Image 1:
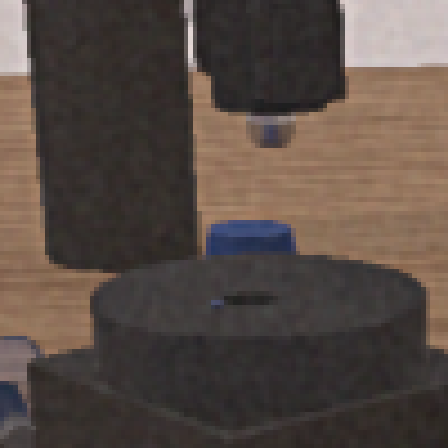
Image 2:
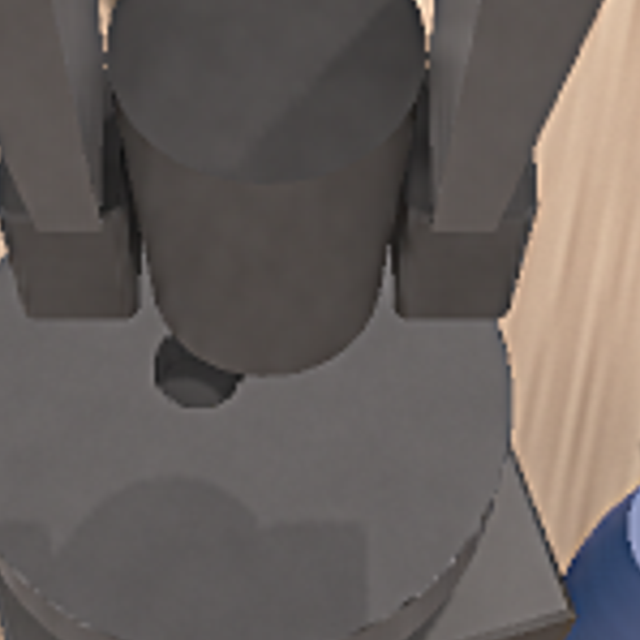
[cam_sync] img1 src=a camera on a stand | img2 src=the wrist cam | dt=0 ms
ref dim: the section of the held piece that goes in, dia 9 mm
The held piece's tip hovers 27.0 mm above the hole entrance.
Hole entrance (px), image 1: (251, 298)
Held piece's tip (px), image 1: (271, 144)
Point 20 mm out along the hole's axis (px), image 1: (246, 192)
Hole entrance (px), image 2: (198, 366)
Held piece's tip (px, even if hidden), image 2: (266, 311)
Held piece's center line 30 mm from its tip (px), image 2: (266, 123)
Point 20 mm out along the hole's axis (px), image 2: (191, 274)
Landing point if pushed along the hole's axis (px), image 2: (266, 432)
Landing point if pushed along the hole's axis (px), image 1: (278, 284)

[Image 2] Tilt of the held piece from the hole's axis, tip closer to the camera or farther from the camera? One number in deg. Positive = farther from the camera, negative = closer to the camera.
0.0

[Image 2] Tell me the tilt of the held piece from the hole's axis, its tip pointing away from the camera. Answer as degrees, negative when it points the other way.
0.0

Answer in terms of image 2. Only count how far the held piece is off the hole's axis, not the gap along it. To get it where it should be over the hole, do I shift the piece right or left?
left

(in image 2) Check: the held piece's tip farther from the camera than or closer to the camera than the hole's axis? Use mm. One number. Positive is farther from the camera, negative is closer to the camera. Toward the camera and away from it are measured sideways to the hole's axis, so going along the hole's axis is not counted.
-8.6

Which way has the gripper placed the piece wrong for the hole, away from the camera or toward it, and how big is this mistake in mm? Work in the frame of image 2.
Toward the camera, 8.6 mm.

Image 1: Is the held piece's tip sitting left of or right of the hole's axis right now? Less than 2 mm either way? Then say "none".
Right

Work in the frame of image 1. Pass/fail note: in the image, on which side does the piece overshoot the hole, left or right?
Right
